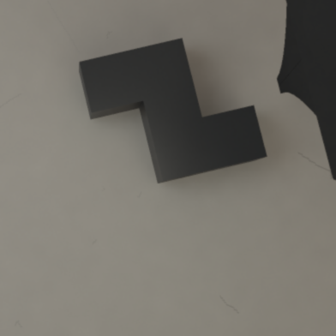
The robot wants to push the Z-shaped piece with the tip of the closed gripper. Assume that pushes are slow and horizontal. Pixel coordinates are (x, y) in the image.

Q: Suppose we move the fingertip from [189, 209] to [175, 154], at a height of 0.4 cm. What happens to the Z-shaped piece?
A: It slides along with almost no turn.
